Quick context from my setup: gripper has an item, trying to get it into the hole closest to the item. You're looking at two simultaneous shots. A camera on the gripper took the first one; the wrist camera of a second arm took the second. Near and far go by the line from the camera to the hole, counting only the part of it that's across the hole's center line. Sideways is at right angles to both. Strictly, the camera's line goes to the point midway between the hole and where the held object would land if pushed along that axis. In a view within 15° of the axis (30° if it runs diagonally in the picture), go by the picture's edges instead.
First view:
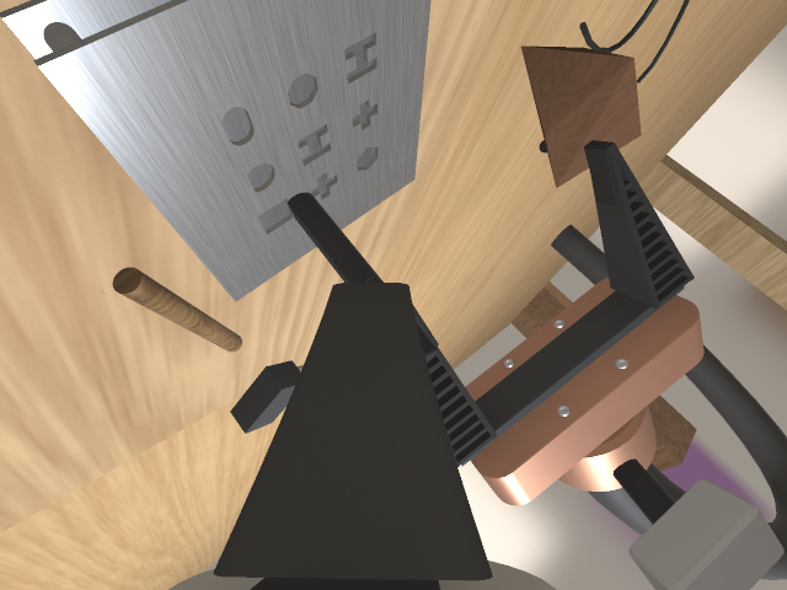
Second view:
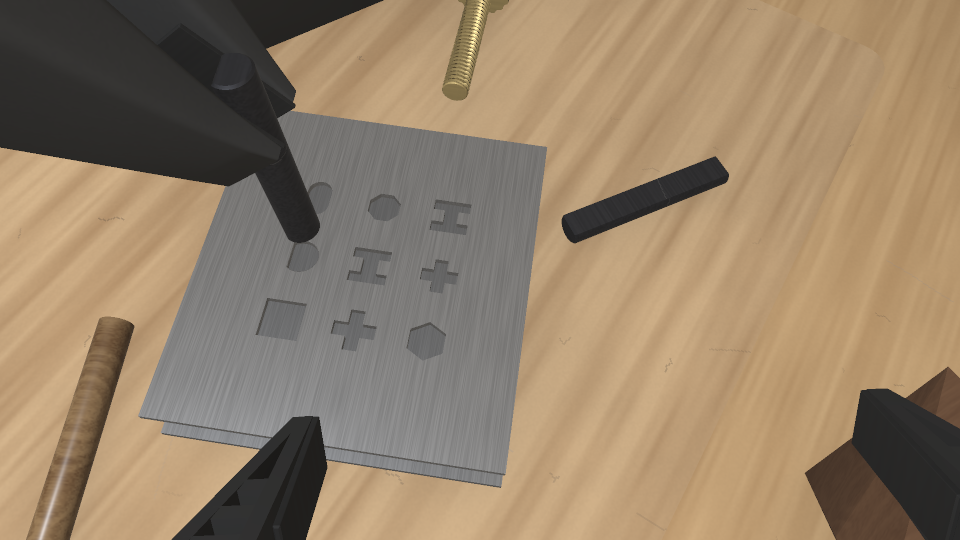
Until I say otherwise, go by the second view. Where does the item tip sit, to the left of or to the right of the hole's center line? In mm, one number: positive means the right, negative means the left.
2
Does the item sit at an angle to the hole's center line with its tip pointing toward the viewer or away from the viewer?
Toward
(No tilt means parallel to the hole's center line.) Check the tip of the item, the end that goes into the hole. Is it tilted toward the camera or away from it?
Toward the camera
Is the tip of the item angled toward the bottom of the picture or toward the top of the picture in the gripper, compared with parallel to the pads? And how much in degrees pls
Down, 1°
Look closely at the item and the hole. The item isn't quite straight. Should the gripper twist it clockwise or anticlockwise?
clockwise
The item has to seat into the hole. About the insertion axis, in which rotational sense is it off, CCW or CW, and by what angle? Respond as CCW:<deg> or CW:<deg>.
CCW:4
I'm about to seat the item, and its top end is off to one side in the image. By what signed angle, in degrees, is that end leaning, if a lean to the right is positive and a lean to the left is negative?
-3°
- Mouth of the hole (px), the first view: (260, 178)
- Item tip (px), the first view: (298, 204)
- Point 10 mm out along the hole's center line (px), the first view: (282, 203)
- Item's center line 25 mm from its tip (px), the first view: (355, 276)
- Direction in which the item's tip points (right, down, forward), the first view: [-0.60, -0.74, 0.31]
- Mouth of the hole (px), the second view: (300, 255)
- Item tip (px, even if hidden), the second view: (302, 228)
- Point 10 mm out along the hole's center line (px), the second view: (292, 235)
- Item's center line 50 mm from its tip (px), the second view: (229, 70)
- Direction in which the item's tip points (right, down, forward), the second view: [0.02, 0.48, 0.88]
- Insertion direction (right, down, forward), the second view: [-0.04, 0.47, 0.88]
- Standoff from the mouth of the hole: 13 mm
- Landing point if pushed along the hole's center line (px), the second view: (311, 255)
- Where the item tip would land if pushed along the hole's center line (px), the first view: (268, 172)
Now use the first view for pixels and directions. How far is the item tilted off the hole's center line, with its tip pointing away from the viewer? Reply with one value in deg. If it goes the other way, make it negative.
1
